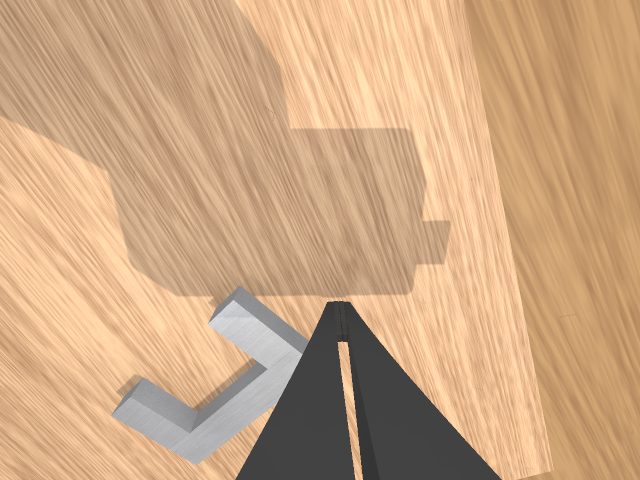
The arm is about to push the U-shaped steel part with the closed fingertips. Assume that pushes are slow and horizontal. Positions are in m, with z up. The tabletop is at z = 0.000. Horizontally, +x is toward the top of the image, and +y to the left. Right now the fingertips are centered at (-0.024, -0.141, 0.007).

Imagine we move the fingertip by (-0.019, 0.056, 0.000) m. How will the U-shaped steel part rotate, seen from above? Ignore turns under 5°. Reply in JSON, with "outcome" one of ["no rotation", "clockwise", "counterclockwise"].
{"outcome": "counterclockwise"}
